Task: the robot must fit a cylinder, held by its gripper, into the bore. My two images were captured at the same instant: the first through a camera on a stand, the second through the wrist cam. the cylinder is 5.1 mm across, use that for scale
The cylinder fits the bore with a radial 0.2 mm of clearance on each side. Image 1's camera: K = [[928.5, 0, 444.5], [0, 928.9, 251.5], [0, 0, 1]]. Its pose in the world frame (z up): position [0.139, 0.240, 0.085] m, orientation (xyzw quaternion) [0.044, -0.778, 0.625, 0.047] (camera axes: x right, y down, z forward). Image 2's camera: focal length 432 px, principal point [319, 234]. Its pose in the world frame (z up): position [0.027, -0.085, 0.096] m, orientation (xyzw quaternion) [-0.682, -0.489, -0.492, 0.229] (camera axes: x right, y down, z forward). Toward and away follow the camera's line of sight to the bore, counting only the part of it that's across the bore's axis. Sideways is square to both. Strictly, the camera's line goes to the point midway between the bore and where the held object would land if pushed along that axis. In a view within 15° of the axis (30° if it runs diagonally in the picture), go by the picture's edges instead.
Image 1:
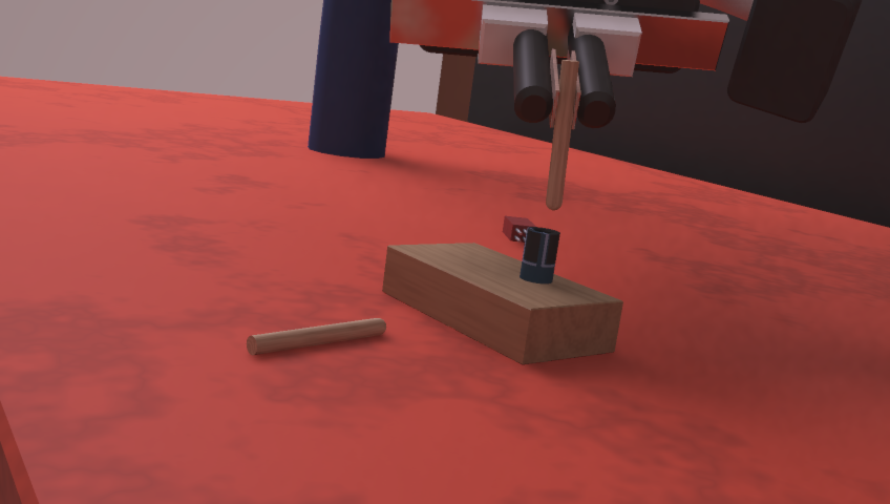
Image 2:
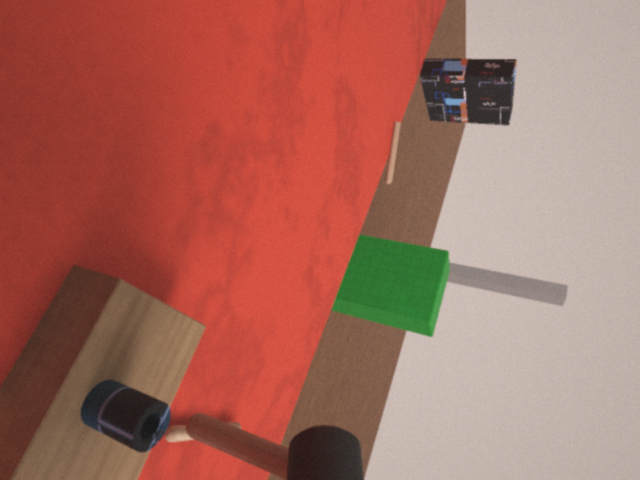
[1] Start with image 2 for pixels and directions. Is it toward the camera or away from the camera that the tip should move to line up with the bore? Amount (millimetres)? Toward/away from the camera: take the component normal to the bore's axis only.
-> 0.3 mm toward

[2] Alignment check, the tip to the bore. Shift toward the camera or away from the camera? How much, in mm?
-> 0.3 mm toward

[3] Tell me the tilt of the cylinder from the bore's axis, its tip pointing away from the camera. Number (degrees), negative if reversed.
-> -3

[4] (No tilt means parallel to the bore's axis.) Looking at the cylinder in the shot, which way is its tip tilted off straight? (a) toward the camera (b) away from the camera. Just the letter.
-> a

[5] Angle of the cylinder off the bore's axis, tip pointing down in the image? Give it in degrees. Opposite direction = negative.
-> 1
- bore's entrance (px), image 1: [543, 230]
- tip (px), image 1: [553, 210]
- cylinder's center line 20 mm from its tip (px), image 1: [560, 145]
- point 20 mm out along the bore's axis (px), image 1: [553, 167]
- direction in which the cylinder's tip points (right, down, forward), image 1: [-0.08, 0.96, 0.26]
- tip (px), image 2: [188, 421]
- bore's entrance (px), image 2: [152, 426]
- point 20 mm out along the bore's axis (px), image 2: [228, 462]
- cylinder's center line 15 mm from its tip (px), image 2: [249, 447]
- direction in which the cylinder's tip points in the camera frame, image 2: [-0.92, -0.19, 0.35]
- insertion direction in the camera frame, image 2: [-0.90, -0.17, 0.41]
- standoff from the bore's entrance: 7.4 mm
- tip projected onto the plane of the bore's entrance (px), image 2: [162, 410]
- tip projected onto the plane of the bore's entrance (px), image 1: [549, 233]

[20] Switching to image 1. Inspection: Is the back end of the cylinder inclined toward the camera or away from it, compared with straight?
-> The back end is inclined 3° toward the camera.

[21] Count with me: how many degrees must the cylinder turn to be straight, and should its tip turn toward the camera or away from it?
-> 3 degrees, toward the camera.
